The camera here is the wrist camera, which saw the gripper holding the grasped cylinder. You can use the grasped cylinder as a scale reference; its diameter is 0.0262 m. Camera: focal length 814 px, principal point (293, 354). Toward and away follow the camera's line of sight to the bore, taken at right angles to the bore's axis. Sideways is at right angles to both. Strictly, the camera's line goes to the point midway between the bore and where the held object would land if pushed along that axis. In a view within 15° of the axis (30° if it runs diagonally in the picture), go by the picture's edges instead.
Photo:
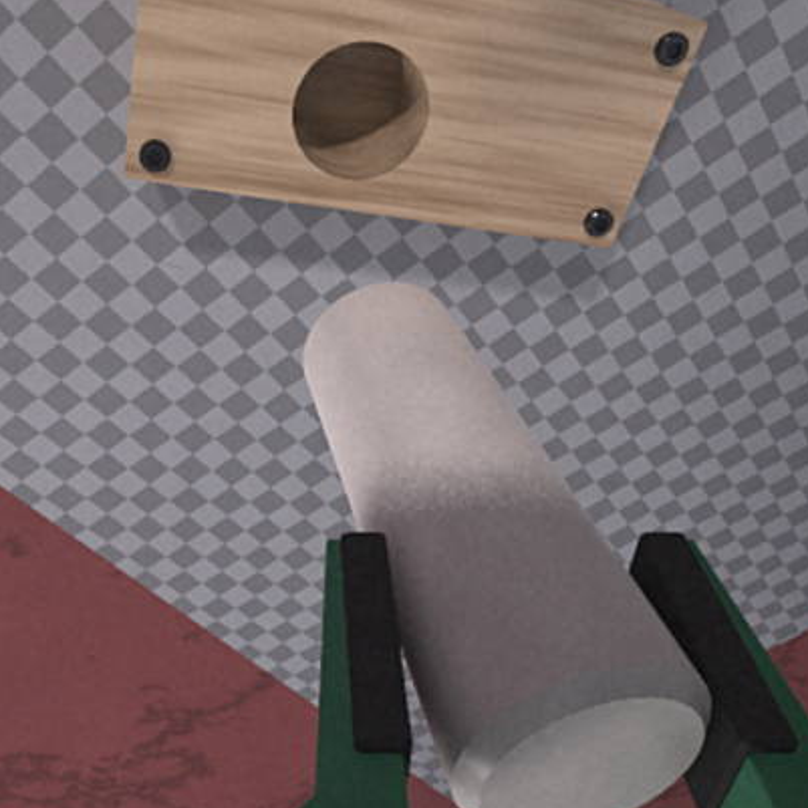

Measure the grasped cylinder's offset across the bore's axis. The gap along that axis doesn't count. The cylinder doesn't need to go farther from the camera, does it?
No, it doesn't.

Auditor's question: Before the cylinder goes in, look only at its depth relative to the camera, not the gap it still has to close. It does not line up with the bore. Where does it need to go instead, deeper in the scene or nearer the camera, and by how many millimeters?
Nearer the camera, 24 mm

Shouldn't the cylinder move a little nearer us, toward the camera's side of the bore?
Yes

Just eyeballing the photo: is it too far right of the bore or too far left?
It's too far left.

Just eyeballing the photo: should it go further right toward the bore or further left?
It should go further right.

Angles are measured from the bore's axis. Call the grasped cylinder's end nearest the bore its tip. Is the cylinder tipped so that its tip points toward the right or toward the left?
Its tip points toward the left.

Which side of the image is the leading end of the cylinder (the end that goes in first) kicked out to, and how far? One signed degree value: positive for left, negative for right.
5°

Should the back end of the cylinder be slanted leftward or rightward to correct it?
It should be slanted leftward.

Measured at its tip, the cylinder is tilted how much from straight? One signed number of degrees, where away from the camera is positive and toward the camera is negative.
-2°

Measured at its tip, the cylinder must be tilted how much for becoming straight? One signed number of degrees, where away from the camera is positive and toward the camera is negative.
+2°

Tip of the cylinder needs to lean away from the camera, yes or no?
Yes
